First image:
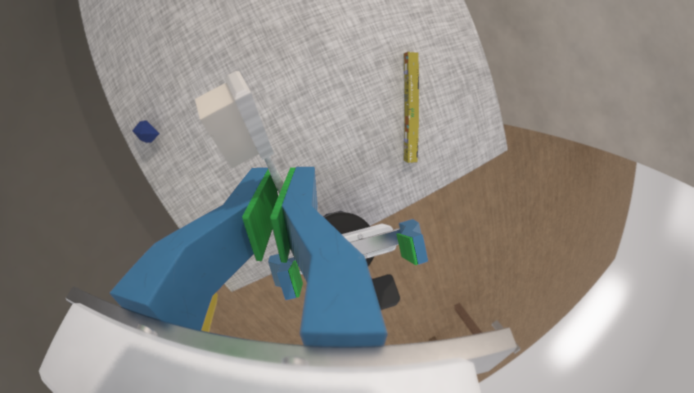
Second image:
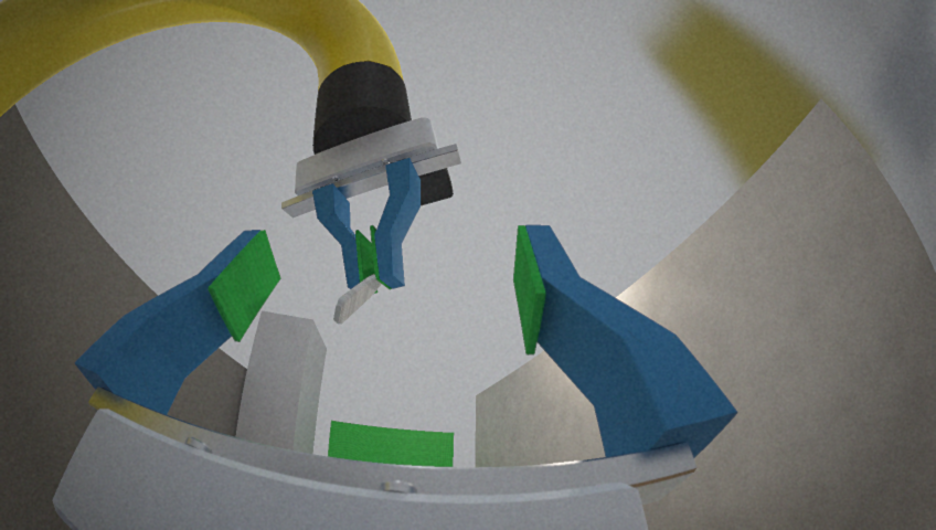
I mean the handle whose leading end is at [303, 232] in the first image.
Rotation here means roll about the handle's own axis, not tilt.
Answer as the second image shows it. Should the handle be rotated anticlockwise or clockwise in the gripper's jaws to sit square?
Anticlockwise

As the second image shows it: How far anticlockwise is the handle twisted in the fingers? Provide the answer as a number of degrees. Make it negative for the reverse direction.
-32

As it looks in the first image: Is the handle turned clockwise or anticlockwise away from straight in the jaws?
Anticlockwise

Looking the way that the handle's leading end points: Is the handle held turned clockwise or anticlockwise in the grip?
Anticlockwise
